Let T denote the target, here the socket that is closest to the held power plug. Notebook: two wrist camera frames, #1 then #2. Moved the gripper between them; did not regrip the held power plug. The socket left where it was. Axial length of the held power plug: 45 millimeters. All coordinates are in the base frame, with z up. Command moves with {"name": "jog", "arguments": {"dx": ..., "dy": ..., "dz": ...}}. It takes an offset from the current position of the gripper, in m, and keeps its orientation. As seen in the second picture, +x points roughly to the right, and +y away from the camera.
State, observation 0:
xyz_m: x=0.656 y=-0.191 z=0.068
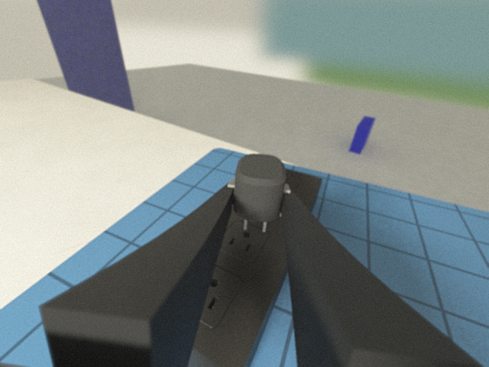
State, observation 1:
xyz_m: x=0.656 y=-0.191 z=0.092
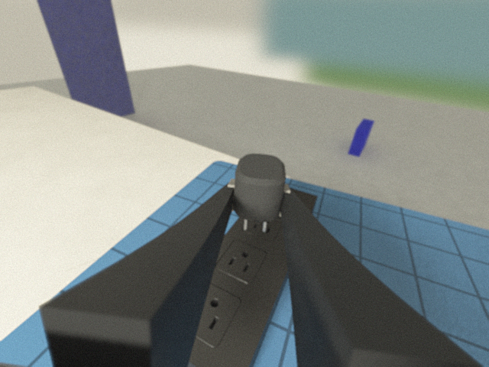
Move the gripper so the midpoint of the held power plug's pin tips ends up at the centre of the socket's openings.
{"name": "jog", "arguments": {"dx": -0.008, "dy": 0.000, "dz": -0.042}}
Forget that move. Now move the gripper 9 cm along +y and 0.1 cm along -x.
{"name": "jog", "arguments": {"dx": -0.001, "dy": 0.090, "dz": 0.000}}
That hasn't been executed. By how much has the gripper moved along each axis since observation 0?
x=0.000 y=0.000 z=0.024
